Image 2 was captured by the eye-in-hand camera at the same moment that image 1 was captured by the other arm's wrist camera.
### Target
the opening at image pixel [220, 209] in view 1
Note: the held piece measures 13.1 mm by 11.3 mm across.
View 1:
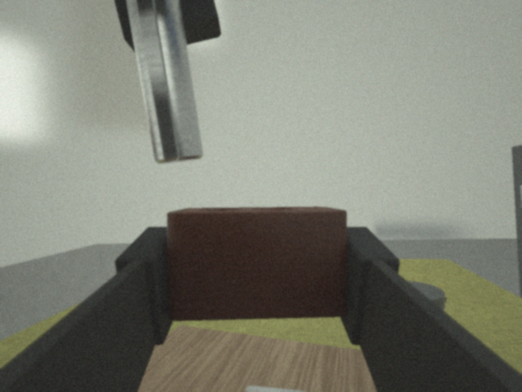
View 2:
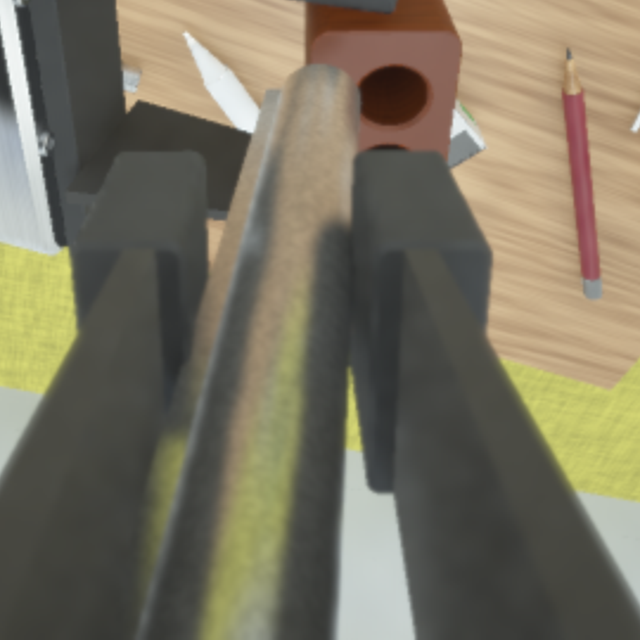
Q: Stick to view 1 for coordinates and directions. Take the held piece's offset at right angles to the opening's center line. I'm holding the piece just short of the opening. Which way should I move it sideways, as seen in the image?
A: Right.

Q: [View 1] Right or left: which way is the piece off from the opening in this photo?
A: It's off to the left.

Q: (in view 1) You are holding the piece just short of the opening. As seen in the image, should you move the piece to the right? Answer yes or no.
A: Yes

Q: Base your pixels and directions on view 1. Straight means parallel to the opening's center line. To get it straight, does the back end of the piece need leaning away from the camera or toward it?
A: Away from the camera

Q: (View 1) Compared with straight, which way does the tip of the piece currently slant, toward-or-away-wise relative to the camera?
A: Away from the camera

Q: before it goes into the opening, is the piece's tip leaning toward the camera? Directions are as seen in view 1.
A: no

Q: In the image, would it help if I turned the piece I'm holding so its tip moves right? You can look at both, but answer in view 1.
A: No

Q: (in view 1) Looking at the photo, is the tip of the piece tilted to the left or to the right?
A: To the right.

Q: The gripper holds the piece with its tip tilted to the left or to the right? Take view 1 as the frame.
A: The tip is tilted to the right.

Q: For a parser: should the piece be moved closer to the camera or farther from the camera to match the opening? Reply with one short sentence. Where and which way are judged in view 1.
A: It should be moved farther from the camera.

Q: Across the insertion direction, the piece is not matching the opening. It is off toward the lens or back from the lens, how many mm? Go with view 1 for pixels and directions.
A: Toward the lens, 10.6 mm.

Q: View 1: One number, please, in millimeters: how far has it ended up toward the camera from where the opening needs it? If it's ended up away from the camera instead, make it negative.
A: +10.6 mm
